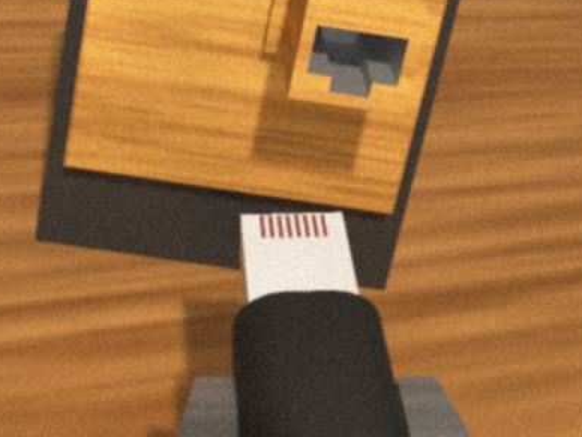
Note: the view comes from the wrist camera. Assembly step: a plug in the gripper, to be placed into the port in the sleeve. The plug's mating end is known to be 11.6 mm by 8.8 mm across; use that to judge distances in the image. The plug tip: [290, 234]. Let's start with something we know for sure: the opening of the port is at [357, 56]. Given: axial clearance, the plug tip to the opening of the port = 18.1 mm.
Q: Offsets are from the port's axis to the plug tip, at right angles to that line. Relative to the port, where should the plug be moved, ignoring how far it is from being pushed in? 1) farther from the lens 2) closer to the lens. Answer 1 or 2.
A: 2
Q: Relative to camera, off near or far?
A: Far
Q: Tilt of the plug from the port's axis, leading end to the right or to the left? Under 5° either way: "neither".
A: neither
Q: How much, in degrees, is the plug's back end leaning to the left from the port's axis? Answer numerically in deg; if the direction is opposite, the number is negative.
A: -0.9
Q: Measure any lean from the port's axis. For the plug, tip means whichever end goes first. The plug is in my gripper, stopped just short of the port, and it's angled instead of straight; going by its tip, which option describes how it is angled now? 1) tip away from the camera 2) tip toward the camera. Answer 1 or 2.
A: 2
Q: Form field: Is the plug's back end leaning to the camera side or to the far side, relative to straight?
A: The back end leans 7.4° to the far side.
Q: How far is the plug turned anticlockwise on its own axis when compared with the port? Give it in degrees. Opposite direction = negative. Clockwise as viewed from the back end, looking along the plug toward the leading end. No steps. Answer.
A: 9.5
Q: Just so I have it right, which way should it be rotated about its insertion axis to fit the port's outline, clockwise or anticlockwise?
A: Clockwise
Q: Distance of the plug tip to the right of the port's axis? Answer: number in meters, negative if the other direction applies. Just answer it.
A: -0.0119
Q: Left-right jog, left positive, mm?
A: -11.9 mm
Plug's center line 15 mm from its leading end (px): [305, 338]
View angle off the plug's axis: 43.7°
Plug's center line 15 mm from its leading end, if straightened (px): [300, 324]
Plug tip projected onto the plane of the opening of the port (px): [280, 148]
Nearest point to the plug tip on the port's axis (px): [377, 132]
